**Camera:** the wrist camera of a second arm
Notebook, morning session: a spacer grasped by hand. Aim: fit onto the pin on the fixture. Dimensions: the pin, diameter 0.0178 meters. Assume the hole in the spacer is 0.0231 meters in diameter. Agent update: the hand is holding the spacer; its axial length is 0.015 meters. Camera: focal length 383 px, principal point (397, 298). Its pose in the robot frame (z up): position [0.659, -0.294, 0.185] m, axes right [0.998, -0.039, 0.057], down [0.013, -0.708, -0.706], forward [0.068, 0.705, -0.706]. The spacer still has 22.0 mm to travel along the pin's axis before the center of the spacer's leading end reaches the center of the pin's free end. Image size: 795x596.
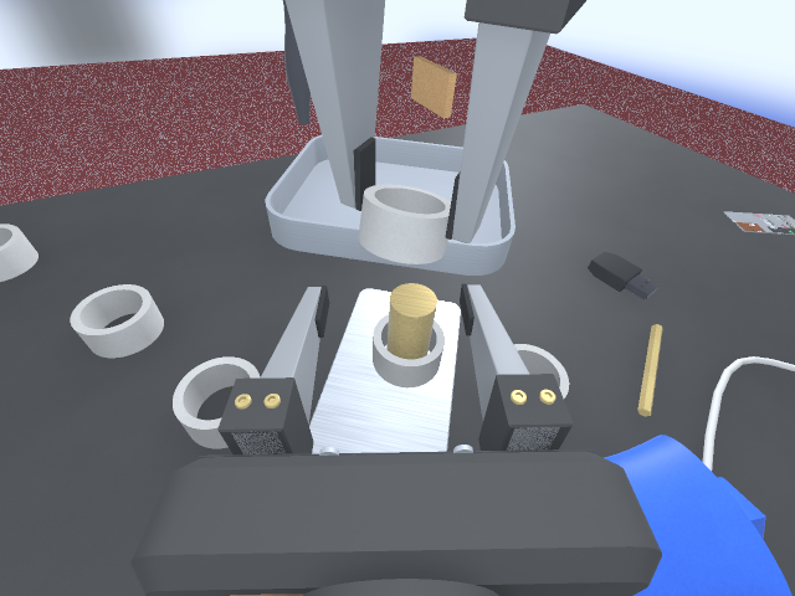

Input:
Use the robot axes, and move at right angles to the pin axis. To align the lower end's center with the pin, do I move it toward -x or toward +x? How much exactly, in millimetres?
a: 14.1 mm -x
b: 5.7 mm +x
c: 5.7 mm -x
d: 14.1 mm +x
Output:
b
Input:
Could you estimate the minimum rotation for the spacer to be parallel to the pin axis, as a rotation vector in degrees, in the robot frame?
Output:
[12, -7, 0]
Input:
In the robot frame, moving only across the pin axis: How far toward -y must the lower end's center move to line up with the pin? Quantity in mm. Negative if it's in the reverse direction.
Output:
+4.9
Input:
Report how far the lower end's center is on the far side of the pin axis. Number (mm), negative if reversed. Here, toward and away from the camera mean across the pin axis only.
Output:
+4.2
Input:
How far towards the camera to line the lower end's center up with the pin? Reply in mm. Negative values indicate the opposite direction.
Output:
+4.2
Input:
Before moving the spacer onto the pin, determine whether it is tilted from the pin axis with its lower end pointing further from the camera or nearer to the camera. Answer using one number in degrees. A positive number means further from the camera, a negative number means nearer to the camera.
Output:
-13
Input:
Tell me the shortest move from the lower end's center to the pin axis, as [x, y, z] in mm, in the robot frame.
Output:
[5.7, -4.9, 0.0]
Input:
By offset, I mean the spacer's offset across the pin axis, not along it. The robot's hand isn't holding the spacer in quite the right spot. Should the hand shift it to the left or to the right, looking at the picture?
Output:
It should shift it to the right.
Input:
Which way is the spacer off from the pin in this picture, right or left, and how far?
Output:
Left, 6.2 mm
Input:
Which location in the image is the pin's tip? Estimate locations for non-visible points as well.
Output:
(413, 299)
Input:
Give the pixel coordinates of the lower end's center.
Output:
(401, 243)
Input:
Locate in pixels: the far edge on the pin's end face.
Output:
(414, 283)
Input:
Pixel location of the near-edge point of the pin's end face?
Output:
(412, 316)
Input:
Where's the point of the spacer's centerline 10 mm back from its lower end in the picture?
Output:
(407, 216)
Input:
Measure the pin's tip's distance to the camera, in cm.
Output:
14.3 cm
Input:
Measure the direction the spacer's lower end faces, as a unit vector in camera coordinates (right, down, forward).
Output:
[-0.17, 0.83, 0.53]
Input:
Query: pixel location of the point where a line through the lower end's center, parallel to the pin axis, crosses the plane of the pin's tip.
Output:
(398, 290)
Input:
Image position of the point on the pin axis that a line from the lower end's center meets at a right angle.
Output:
(419, 253)
